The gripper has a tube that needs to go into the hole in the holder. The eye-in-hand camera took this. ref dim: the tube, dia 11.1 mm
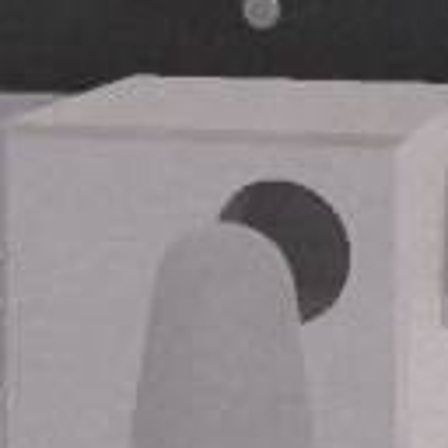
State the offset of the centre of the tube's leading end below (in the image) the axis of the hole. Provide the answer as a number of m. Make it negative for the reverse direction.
-0.0015
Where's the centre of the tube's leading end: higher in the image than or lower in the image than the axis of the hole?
higher
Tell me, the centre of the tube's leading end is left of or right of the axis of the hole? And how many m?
right, 0.0018 m
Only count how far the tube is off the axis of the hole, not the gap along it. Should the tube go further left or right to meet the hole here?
left
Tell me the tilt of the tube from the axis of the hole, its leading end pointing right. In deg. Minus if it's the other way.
-12
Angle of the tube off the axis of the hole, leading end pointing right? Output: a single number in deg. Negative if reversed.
-12
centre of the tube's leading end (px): [223, 292]
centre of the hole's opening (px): [277, 253]
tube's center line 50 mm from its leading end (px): [223, 430]
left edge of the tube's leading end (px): [153, 291]
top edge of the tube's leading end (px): [223, 222]
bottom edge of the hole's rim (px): [277, 327]
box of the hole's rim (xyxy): [205, 180, 349, 327]
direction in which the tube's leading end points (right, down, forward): [0.07, 0.00, 1.00]
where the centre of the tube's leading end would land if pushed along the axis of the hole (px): [297, 237]
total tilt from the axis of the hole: 12°
